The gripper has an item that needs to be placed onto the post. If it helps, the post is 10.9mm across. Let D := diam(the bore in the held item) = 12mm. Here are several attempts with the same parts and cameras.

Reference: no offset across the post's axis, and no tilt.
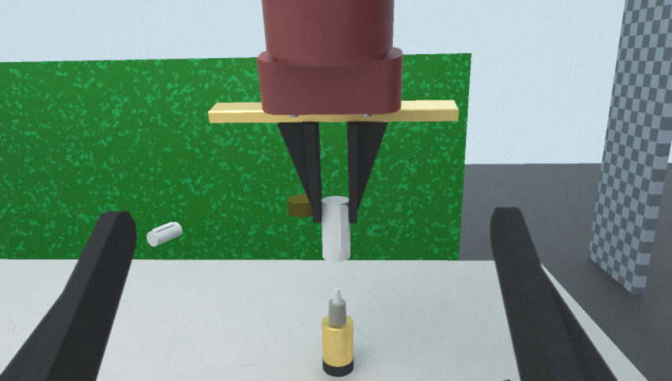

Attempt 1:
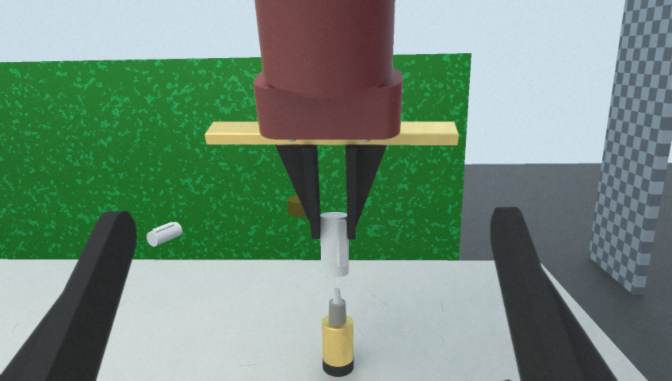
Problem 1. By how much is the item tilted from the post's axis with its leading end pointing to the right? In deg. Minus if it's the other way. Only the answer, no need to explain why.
0
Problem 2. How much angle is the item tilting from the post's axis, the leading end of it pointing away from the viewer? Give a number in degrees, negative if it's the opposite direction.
-6
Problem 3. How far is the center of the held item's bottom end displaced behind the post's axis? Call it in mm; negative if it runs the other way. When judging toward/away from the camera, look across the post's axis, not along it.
-3
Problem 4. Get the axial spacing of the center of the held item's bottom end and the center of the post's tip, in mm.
12 mm

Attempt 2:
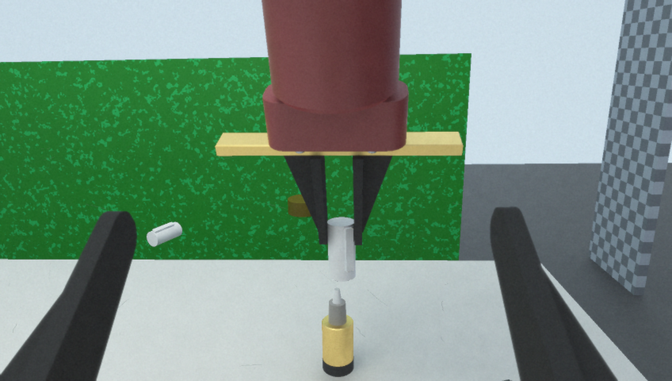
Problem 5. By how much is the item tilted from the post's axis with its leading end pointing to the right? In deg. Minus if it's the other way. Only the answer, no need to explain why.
1
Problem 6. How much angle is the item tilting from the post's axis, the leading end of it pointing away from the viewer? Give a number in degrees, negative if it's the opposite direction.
0
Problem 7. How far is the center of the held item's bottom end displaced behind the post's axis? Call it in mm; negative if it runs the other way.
4
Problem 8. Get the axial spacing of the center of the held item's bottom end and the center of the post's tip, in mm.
6 mm
